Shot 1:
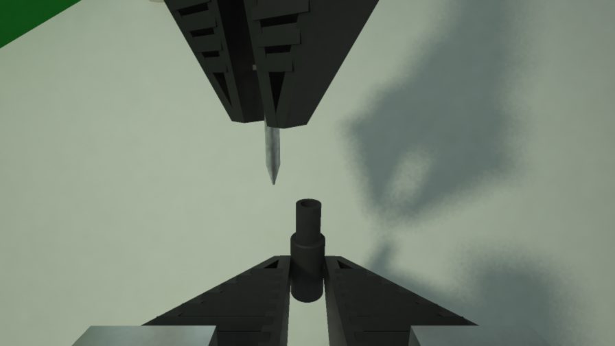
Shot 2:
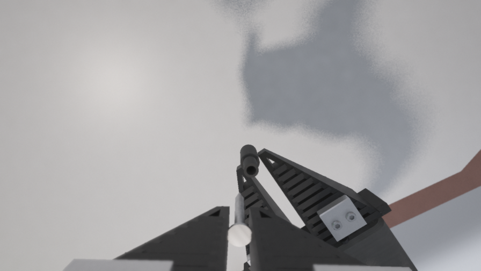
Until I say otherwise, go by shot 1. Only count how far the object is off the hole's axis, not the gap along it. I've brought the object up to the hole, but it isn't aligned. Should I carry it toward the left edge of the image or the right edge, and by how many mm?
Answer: The right edge, 9.3 mm

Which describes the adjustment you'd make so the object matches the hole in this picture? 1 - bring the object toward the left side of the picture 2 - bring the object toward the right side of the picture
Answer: 2

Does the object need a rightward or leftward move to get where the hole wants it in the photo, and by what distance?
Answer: Rightward, 9.3 mm

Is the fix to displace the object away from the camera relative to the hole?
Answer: Yes

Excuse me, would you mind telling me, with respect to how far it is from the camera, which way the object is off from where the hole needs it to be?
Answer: Too near the camera
